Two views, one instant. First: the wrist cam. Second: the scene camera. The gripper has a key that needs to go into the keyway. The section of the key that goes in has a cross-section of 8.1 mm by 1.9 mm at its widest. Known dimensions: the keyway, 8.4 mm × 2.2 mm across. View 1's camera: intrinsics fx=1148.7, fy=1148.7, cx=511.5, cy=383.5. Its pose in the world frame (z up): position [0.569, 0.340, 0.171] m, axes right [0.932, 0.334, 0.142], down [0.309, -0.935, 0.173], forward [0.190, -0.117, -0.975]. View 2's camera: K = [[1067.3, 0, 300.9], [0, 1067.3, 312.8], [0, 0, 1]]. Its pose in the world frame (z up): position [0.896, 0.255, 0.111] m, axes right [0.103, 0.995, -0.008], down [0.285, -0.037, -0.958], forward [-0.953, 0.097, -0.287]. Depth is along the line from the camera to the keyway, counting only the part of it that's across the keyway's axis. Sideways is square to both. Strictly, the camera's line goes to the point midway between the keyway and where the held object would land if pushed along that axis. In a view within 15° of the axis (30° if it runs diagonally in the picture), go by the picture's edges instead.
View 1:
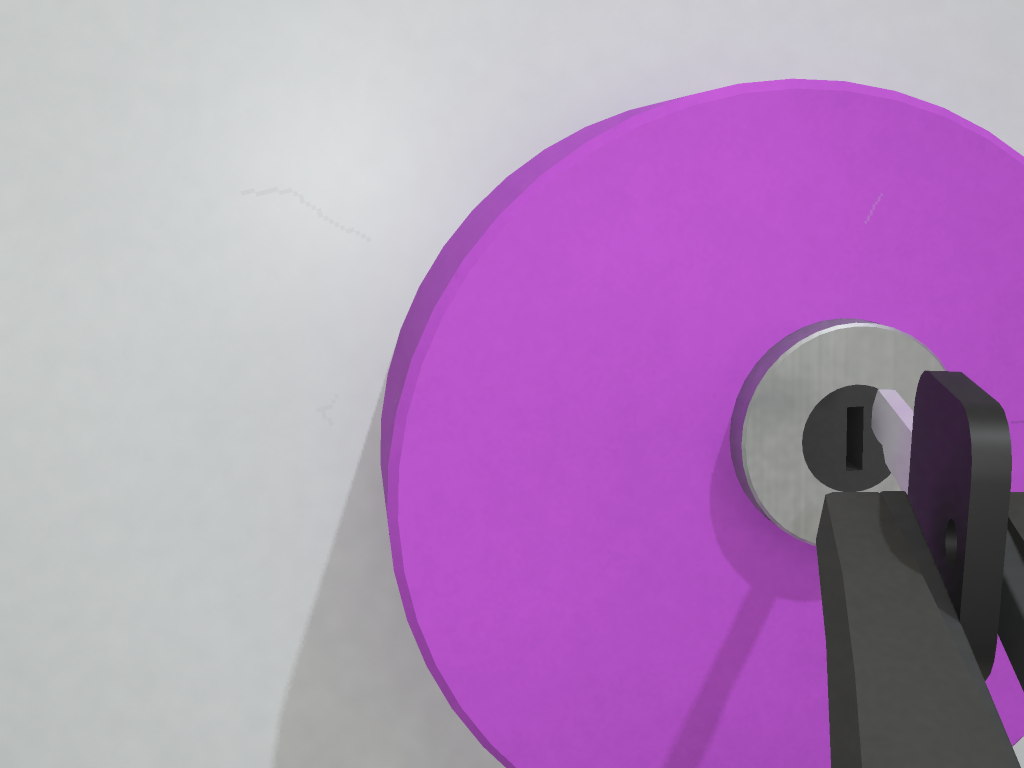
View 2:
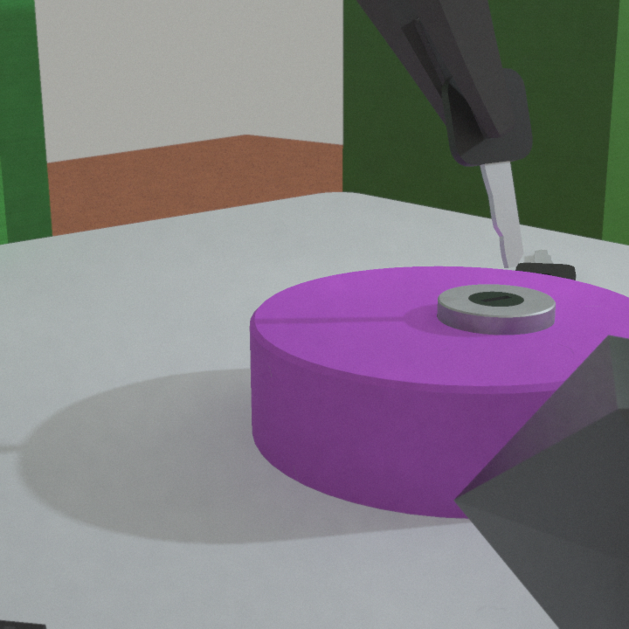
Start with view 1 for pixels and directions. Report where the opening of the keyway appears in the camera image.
x=854, y=438
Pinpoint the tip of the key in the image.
x=880, y=417
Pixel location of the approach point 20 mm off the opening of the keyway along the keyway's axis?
x=932, y=478
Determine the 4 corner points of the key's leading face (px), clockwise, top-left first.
x=872, y=407, x=889, y=407, x=887, y=427, x=871, y=426
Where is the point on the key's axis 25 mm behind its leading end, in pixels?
x=920, y=474
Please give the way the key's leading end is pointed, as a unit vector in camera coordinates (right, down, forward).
[0.15, -0.20, 0.97]
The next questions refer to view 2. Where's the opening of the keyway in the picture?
x=496, y=299
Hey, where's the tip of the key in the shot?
x=510, y=267
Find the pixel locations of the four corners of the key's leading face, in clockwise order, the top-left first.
x=504, y=268, x=512, y=267, x=516, y=266, x=508, y=267
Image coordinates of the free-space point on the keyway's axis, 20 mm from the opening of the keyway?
x=499, y=222
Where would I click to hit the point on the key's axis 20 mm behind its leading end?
x=498, y=189
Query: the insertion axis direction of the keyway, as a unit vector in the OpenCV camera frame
[0.01, 0.96, 0.29]
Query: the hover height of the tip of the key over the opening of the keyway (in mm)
7.7
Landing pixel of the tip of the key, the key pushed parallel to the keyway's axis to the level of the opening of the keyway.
x=509, y=296
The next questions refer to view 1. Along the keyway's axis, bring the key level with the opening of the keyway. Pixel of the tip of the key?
x=852, y=405
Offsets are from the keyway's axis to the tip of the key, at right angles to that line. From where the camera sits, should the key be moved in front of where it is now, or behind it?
behind
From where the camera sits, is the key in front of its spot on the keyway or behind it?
in front
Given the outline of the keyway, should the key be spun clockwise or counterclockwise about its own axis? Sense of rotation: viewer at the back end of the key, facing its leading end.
counterclockwise
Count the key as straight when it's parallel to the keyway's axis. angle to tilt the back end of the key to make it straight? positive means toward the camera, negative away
-14.6°
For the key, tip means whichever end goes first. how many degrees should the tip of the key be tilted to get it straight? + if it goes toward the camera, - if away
+14.6°
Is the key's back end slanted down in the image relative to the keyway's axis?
yes
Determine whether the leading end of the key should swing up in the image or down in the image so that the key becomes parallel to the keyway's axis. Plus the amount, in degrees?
8.5 degrees down
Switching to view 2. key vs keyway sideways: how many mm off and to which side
3.2 mm, right
